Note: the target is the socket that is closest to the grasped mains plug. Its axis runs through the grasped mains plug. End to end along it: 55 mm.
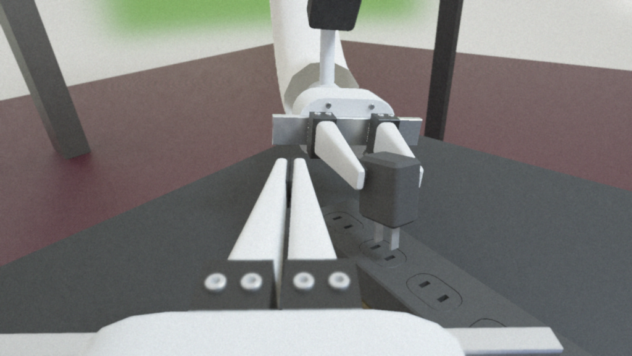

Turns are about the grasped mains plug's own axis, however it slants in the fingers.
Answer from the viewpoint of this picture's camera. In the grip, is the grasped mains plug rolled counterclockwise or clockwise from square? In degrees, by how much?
25° counterclockwise

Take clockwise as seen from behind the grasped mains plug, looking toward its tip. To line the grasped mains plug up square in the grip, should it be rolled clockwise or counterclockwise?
clockwise
